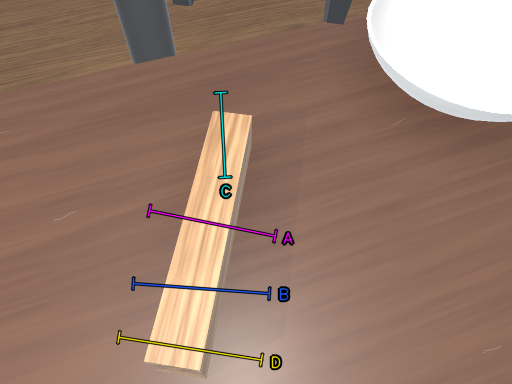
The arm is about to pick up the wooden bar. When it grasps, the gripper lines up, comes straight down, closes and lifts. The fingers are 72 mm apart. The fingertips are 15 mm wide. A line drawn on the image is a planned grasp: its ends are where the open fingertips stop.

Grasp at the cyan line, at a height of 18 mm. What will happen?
A finger hits the wooden bar on the way in.
